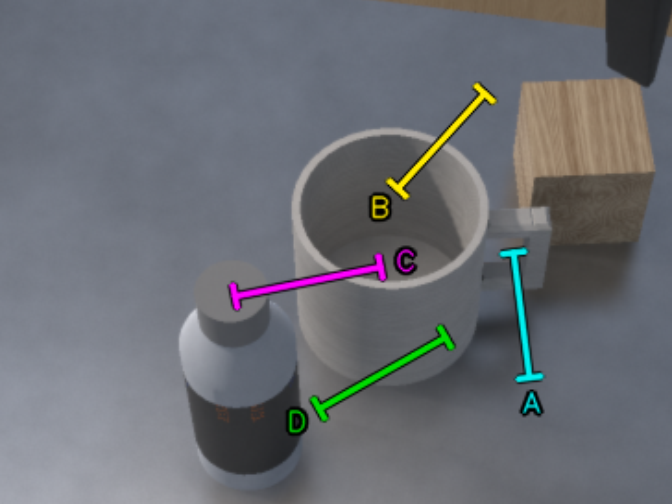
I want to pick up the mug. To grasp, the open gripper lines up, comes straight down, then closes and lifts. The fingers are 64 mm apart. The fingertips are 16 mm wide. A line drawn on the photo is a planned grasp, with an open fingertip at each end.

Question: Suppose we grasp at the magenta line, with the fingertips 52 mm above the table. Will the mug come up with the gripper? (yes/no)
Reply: yes
